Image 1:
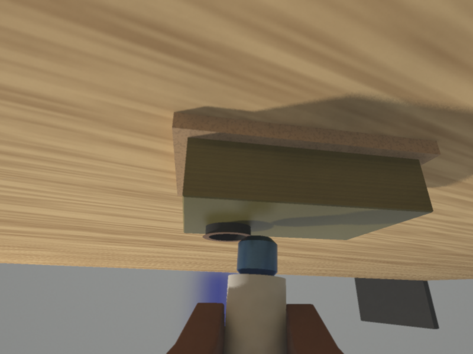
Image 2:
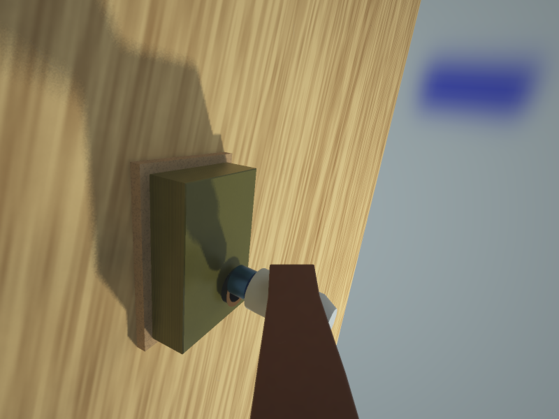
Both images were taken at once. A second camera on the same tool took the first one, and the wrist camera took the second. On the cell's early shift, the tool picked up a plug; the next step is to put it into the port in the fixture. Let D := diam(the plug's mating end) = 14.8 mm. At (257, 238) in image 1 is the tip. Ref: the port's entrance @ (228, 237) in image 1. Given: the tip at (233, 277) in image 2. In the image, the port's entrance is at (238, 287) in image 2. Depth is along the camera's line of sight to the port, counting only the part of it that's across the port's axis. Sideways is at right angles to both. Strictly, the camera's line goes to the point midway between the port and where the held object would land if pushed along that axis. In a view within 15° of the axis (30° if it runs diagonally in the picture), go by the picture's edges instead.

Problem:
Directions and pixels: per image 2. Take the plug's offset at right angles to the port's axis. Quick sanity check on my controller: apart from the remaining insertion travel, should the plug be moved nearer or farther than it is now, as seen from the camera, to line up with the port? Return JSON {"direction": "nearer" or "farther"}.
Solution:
{"direction": "farther"}
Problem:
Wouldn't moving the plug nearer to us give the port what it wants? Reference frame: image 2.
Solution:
No
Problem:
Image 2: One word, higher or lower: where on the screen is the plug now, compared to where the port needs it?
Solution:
higher
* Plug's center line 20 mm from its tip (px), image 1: (256, 295)
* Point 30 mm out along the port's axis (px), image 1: (226, 321)
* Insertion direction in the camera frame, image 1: [0.01, -0.92, 0.39]
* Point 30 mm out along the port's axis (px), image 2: (289, 307)
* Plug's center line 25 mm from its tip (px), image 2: (276, 297)
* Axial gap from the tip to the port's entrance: 1.4 mm
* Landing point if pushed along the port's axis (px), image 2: (230, 276)
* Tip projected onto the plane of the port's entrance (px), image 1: (257, 234)
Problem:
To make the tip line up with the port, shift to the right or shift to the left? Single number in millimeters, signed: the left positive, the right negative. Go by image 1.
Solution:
+11.6
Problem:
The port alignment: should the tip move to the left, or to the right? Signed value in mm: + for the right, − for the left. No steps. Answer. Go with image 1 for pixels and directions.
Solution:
-11.6
